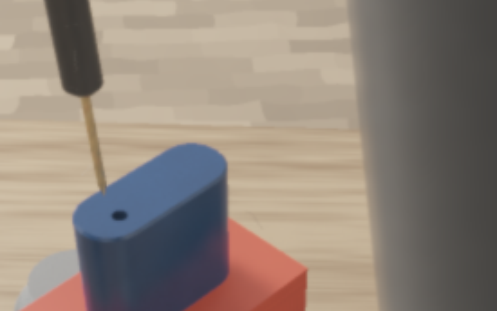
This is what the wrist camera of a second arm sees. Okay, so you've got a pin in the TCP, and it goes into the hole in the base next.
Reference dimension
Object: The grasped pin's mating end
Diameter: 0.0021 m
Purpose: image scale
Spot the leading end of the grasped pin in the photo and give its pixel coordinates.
[104, 195]
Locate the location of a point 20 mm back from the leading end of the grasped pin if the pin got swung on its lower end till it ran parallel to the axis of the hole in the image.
[95, 123]
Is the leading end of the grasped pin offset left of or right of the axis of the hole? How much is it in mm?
3.0 mm left
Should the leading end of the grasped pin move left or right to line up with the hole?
right
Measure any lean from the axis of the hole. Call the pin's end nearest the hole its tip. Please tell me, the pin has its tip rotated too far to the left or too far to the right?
Too far to the right.
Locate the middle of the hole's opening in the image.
[119, 215]
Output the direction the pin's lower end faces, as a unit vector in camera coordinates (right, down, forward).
[-0.01, 0.61, 0.79]
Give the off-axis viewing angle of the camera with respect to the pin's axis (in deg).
49
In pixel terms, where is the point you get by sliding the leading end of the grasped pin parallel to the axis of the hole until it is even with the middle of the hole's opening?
[106, 215]
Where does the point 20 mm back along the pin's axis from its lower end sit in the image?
[90, 125]
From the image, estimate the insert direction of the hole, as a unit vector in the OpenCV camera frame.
[-0.06, 0.64, 0.77]
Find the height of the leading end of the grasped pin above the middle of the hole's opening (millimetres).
6.0
